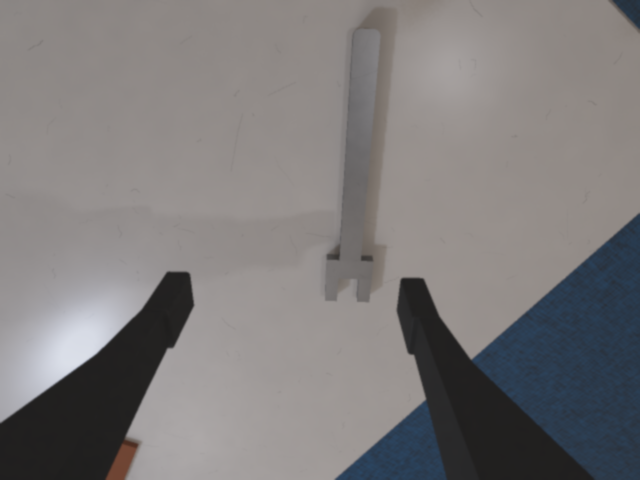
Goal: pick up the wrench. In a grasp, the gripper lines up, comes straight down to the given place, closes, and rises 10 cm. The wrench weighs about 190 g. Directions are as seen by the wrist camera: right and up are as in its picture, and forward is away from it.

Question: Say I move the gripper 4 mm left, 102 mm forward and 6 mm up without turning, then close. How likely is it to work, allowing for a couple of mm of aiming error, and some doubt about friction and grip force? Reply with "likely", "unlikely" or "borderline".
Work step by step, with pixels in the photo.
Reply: Open fingertips: (231, 264) and (365, 267)
Their height above the table: 2 mm
Way in: a finger hits the wrench at (367, 261).
Answer: unlikely

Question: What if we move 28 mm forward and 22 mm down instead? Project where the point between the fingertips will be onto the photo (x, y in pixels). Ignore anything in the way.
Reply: (298, 327)

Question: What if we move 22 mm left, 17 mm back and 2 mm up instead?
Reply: (240, 293)

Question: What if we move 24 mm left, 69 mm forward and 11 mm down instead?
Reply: (263, 296)

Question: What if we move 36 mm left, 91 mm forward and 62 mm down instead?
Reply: (250, 367)

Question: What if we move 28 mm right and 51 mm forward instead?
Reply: (350, 281)

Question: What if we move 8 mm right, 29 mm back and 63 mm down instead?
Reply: (312, 466)

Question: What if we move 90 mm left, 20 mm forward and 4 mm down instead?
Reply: (117, 296)
